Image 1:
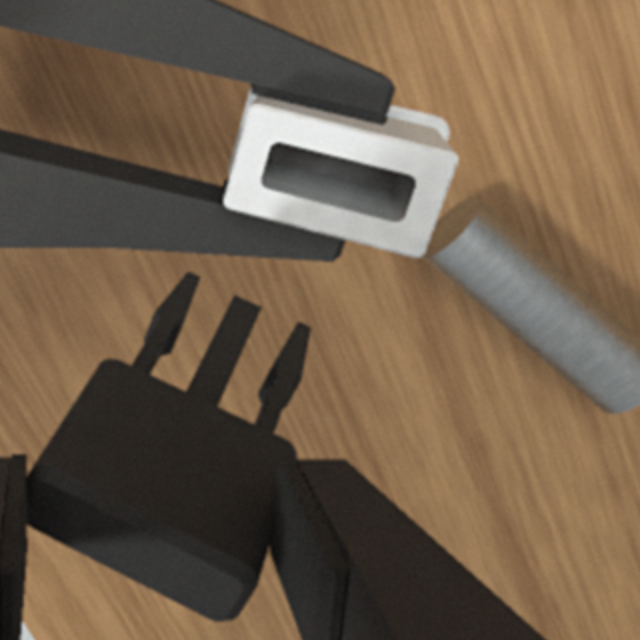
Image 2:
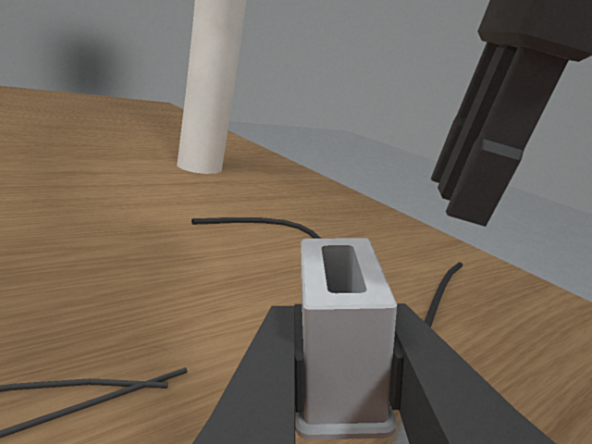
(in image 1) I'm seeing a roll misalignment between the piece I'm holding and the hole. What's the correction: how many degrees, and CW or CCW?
8° CCW
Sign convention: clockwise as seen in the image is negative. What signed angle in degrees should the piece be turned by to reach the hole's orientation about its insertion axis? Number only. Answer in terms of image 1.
8
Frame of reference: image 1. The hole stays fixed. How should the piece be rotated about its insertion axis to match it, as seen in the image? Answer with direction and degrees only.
counterclockwise 8 degrees
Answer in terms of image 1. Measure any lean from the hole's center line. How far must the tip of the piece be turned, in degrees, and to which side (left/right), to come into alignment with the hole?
9 degrees, left
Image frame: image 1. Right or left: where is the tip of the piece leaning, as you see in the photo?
right
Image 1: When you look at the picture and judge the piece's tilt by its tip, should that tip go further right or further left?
The tip should go further left.
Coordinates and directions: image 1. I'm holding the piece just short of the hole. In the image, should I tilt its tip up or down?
Down
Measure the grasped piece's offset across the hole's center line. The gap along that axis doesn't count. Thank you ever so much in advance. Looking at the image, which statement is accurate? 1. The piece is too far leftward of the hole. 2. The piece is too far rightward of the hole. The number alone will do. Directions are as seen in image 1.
1
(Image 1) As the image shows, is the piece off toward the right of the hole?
No
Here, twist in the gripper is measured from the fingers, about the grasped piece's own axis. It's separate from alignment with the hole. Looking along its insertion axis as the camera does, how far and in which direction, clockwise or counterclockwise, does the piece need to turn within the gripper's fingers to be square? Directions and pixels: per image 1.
It needs to turn 15° counterclockwise in the fingers.
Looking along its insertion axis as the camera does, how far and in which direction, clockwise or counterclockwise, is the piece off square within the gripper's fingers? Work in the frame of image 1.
It's 15° clockwise off square in the fingers.
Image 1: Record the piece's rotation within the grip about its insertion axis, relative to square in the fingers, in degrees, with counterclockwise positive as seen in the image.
-15°
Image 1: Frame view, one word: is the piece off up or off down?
down
